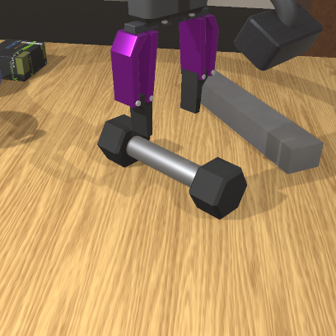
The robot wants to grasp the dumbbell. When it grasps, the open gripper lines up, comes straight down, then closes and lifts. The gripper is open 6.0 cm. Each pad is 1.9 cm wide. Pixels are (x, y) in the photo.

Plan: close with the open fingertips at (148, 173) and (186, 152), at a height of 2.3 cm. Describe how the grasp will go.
It's held firmly, and lifts cleanly.
